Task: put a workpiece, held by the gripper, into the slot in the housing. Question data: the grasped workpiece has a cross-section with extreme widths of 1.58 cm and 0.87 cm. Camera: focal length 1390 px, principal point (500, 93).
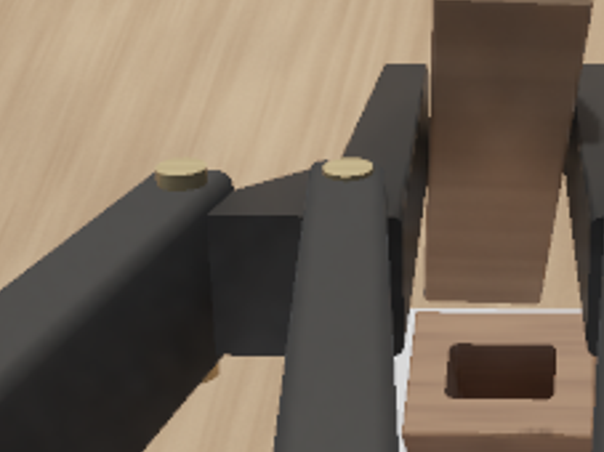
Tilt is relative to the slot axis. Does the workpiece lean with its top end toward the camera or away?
toward
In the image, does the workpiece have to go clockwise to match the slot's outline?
Yes.
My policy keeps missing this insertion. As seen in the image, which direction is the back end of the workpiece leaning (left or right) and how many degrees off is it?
Right, 8 degrees
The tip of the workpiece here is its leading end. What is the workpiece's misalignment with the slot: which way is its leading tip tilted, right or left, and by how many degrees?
Left, 8 degrees
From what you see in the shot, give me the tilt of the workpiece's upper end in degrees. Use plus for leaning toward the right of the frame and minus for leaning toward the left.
8°
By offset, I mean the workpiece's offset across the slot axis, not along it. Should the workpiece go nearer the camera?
No
